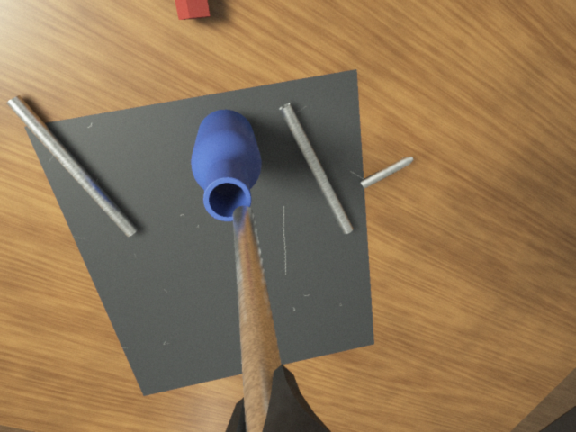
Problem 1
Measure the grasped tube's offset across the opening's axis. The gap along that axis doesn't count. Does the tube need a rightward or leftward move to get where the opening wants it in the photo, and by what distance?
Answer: Leftward, 7.2 mm
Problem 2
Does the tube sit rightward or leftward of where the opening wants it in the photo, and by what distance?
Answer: Rightward, 7.2 mm
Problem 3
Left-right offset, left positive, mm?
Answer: -7.2 mm
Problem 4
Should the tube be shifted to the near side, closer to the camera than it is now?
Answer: Yes
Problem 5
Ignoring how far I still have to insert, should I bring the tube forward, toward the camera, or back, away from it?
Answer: I should bring it forward.
